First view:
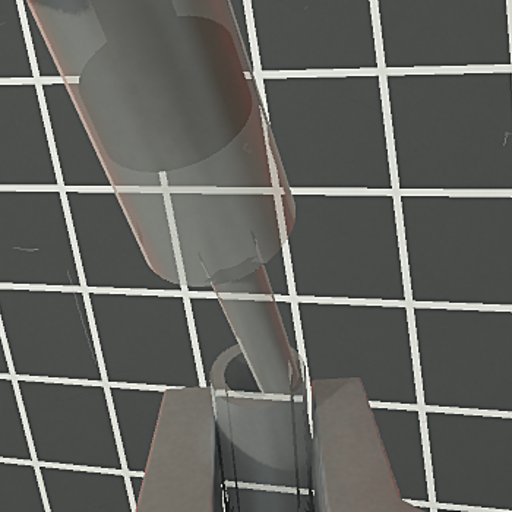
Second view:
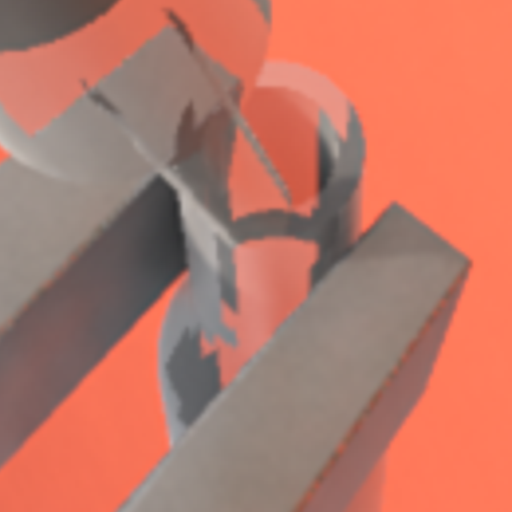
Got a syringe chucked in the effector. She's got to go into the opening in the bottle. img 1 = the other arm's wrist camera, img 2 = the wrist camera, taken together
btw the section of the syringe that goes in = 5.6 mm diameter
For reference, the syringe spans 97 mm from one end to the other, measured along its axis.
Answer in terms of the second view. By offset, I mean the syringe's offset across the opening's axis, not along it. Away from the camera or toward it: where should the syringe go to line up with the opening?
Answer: Away from it
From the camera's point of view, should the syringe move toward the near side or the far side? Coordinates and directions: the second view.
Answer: Toward the far side.
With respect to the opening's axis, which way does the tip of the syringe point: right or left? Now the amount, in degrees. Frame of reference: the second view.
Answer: 14 degrees right
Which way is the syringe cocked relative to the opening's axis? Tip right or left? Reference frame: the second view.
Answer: right
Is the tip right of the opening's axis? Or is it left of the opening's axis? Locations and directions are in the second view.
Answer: left
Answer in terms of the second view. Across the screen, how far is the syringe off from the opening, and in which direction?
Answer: 1.2 mm to the left
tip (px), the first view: [278, 378]
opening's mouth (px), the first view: [257, 372]
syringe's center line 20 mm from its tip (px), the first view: [229, 253]
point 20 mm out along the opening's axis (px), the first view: [245, 226]
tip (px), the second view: [251, 209]
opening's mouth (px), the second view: [270, 148]
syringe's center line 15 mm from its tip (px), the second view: [172, 106]
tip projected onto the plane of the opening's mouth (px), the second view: [252, 227]
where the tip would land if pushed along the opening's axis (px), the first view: [279, 398]
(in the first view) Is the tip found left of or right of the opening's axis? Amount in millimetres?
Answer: 2.2 mm right
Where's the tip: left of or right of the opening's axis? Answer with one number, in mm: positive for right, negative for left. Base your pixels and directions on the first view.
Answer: 2.2
